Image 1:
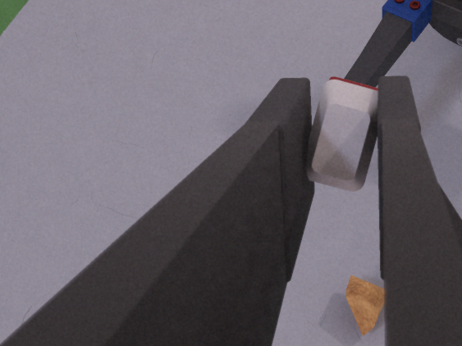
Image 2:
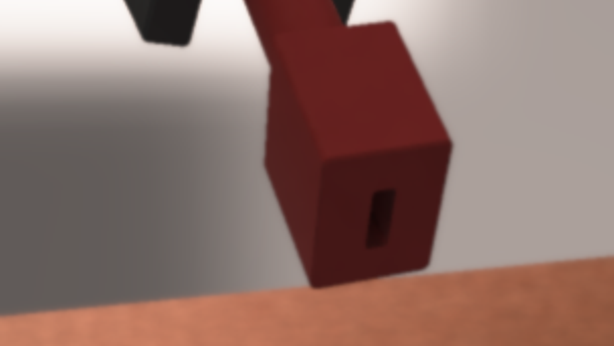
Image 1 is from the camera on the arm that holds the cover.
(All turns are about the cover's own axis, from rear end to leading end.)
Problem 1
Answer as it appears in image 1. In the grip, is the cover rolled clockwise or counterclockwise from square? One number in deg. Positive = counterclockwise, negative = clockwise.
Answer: -16

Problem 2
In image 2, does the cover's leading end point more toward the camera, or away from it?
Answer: toward

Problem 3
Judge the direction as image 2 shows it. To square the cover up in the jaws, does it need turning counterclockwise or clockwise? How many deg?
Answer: 16 degrees clockwise

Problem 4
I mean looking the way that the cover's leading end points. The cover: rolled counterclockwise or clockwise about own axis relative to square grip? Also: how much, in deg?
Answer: 16 degrees clockwise

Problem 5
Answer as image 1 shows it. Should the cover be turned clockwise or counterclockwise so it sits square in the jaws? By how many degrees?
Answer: 16 degrees counterclockwise
